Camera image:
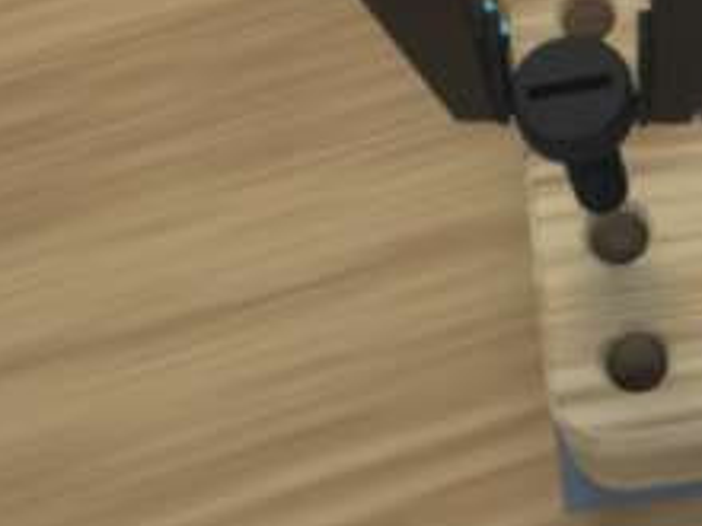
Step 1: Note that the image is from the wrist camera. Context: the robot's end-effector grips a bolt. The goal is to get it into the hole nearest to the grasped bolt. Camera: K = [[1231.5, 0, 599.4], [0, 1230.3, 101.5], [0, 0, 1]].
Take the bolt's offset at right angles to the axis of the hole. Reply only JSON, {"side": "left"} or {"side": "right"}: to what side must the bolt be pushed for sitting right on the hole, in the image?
{"side": "right"}

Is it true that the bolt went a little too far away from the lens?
Yes

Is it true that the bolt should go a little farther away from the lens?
No

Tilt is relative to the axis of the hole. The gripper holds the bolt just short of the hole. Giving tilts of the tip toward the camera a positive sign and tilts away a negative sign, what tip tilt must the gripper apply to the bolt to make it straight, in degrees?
+2°

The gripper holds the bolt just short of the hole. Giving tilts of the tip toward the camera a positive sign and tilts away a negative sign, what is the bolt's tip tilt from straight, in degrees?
-2°

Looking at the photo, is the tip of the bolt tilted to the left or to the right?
To the right.
